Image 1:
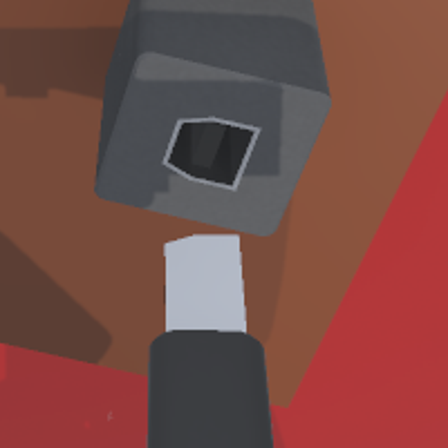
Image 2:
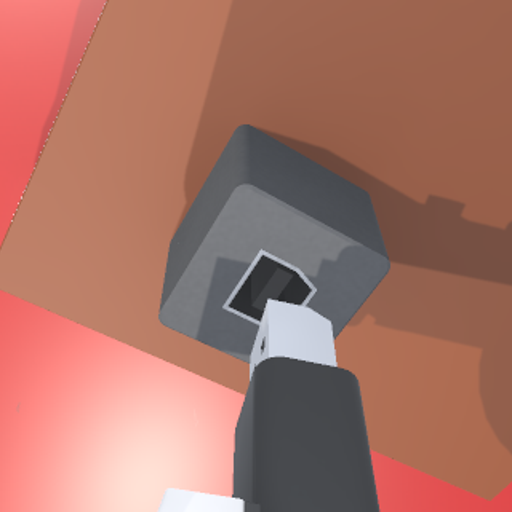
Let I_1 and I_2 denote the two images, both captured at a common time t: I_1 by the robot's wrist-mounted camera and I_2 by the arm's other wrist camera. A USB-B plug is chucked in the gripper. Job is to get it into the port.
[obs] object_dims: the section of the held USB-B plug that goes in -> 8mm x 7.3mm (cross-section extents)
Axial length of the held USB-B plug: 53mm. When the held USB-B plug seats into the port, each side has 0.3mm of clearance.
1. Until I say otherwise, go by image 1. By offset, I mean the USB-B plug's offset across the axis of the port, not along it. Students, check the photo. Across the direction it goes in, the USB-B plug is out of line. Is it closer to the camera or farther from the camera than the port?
Farther
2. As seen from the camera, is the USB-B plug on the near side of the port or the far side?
far
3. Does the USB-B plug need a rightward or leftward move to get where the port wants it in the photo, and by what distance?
Rightward, 1 mm
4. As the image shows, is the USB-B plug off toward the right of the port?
No
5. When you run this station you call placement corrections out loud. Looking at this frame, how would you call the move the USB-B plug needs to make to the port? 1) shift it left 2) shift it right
2
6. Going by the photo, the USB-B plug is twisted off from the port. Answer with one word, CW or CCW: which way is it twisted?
CCW
